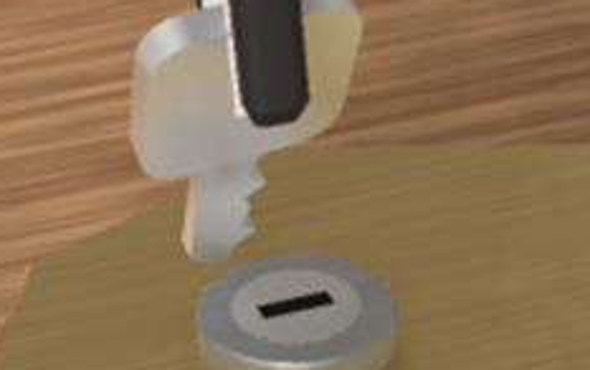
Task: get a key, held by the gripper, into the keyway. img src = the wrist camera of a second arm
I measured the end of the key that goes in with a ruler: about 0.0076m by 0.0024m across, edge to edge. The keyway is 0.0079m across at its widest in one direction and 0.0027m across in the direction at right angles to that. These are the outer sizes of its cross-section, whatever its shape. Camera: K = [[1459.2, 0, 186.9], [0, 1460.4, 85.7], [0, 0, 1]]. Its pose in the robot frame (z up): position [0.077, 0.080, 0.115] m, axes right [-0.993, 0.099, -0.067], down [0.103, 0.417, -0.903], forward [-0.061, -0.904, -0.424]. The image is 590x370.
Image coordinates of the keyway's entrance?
(295, 305)
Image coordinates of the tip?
(216, 253)
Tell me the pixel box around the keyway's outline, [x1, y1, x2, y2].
[255, 290, 336, 320]
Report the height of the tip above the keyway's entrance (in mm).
1
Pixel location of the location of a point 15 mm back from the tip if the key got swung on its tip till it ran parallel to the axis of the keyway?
(208, 132)
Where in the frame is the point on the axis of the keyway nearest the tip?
(295, 298)
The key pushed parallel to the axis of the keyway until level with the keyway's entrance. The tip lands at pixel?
(216, 259)
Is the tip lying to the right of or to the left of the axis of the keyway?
Left
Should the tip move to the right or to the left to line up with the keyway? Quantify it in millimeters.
8 mm right
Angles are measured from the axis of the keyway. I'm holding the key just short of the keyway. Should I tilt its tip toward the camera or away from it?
Toward the camera.
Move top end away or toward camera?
away
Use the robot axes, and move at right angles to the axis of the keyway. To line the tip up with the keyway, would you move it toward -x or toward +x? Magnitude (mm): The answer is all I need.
7 mm -x
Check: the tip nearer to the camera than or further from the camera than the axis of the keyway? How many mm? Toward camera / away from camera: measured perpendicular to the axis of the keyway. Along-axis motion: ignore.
10 mm further
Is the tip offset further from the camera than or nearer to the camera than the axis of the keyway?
Further
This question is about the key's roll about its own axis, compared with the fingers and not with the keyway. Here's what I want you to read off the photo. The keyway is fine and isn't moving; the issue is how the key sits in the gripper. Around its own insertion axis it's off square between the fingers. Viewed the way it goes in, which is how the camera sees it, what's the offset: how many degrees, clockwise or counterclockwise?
9 degrees counterclockwise
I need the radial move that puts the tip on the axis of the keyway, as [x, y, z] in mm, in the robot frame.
[-7.1, 10.6, 0.0]
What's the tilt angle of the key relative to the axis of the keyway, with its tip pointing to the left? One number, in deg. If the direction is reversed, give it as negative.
7
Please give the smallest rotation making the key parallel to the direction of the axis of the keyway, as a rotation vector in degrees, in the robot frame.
[29, 5, 0]
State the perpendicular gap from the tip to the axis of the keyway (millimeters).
13
